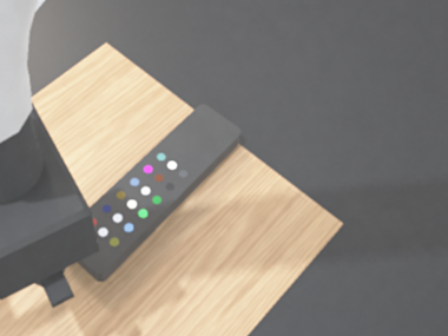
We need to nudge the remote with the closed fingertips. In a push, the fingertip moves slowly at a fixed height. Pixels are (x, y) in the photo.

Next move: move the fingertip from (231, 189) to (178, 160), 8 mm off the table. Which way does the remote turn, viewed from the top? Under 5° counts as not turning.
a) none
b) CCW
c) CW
b
